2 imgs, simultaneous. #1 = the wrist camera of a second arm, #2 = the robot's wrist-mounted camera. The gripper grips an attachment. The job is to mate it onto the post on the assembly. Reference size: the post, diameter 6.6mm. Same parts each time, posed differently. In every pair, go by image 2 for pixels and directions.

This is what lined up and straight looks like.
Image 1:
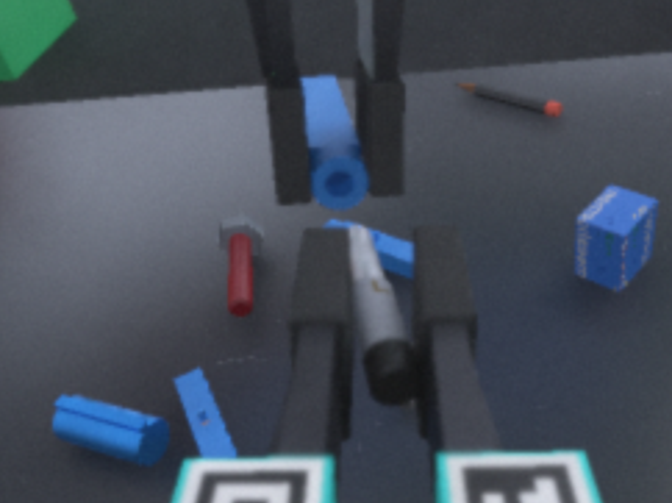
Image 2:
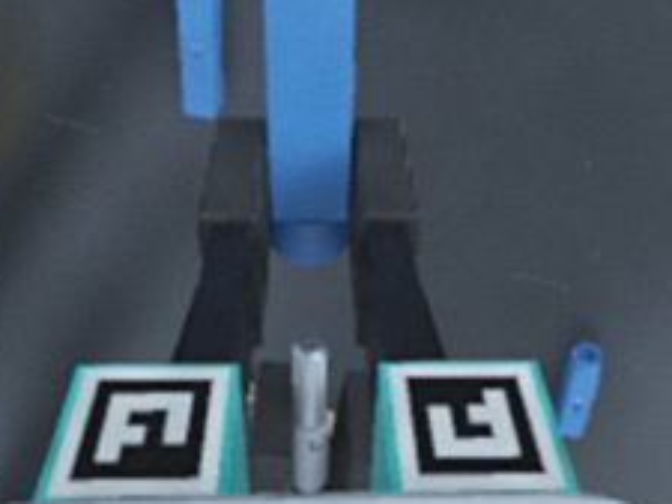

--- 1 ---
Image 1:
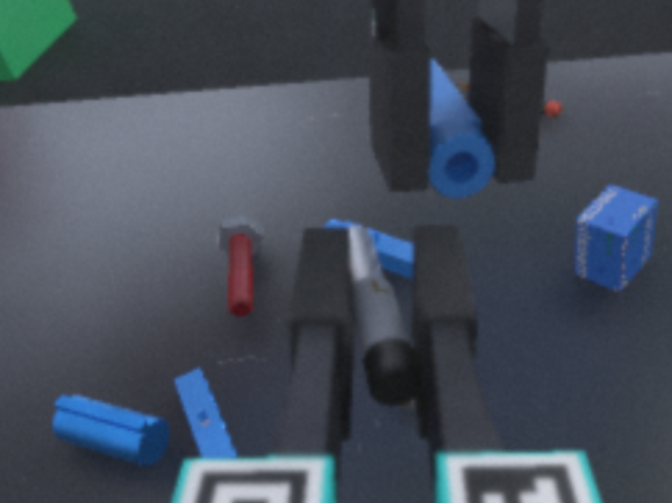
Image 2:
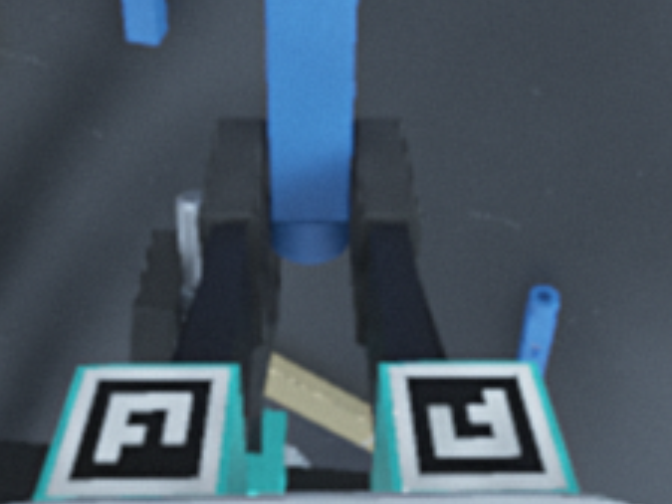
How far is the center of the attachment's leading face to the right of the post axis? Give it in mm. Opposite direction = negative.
21.2
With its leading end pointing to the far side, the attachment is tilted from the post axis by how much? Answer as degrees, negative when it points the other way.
1
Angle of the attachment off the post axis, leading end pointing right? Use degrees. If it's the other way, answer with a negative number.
0
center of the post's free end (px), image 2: (192, 196)
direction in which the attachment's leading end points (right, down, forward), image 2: [-0.02, 0.84, 0.54]
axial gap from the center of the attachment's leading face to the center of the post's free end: 0.2 mm
